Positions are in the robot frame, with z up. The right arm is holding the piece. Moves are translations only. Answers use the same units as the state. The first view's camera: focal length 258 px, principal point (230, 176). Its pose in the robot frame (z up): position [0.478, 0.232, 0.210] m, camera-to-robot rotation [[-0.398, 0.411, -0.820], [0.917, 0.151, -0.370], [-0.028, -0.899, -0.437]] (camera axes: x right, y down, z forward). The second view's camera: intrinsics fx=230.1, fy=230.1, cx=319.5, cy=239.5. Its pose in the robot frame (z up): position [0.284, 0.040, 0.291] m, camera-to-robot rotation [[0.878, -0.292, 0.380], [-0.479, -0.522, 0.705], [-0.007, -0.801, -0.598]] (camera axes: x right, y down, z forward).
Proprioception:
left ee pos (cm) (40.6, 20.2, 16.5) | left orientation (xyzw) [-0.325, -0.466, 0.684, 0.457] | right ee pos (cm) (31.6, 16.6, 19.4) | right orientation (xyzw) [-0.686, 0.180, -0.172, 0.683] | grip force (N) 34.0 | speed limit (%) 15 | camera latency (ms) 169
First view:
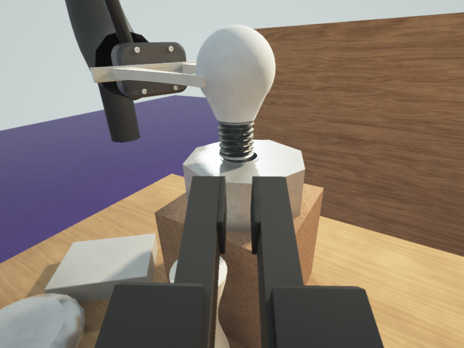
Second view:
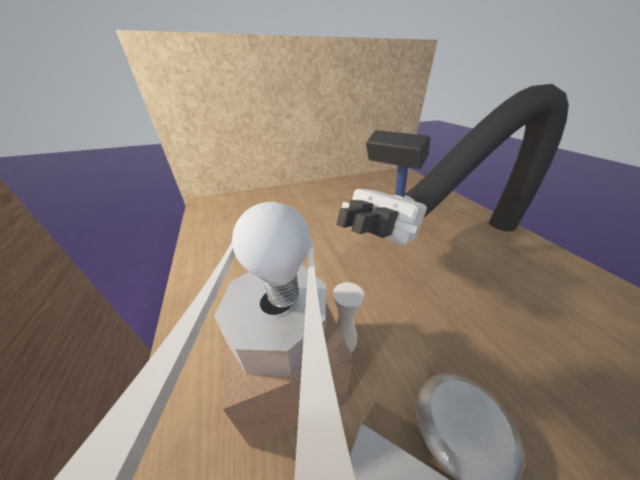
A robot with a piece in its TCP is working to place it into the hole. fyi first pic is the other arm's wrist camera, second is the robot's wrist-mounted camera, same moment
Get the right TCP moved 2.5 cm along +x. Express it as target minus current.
(2.5, 0.0, 0.0)
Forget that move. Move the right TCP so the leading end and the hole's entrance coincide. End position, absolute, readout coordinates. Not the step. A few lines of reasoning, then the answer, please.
Now at (31.6, 16.6, 19.4)
Move by (-0.7, 0.0, -0.3)
x: 31.6 - 0.7 = 30.9
y: 16.6 + 0.0 = 16.6
z: 19.4 - 0.3 = 19.1
=> (30.9, 16.6, 19.1)
